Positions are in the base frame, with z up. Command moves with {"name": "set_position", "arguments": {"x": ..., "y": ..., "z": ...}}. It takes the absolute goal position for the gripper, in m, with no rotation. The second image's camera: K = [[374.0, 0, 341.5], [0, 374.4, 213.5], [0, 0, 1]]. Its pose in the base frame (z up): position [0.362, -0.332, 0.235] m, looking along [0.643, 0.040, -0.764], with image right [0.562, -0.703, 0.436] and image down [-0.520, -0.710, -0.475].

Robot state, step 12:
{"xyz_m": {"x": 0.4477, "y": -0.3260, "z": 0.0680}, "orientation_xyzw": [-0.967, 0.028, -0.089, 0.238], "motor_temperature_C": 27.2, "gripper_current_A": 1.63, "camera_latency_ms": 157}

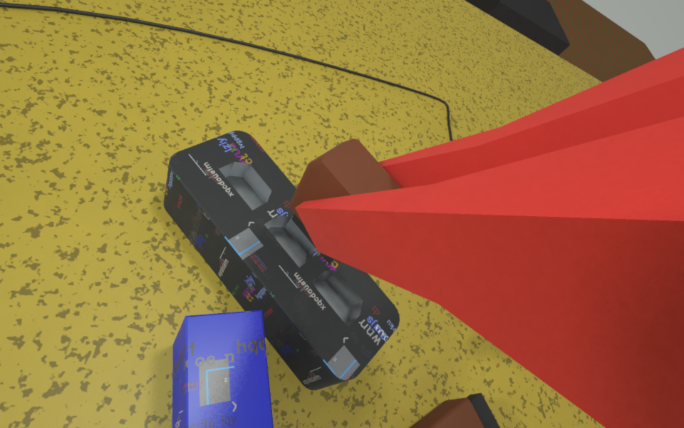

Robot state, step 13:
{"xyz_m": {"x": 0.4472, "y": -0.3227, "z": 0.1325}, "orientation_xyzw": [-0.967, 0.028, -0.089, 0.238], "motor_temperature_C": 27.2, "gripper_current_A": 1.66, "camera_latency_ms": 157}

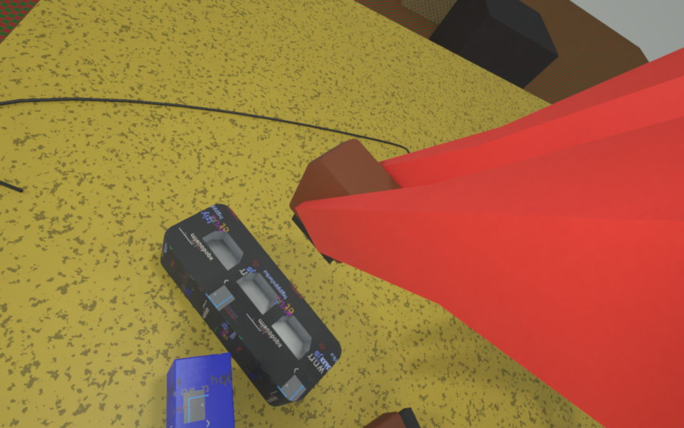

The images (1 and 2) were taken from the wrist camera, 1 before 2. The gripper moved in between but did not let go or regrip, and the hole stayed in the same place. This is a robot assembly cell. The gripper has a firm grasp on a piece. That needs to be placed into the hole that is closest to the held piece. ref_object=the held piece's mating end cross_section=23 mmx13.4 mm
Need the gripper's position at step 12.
{"x": 0.4477, "y": -0.3260, "z": 0.0680}

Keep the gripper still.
{"name": "set_position", "arguments": {"x": 0.4472, "y": -0.3227, "z": 0.1325}}
